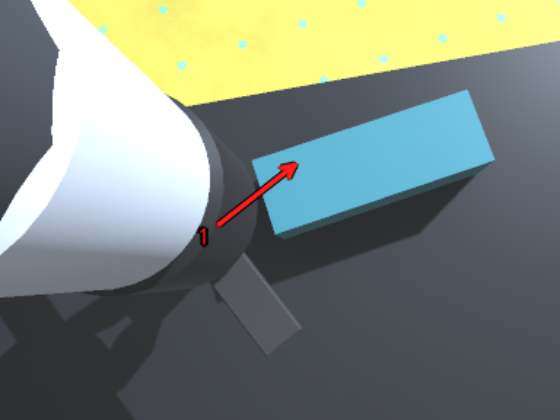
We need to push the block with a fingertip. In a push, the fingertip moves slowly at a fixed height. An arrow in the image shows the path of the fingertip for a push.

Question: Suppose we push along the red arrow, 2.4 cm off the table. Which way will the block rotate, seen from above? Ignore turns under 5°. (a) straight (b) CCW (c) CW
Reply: c
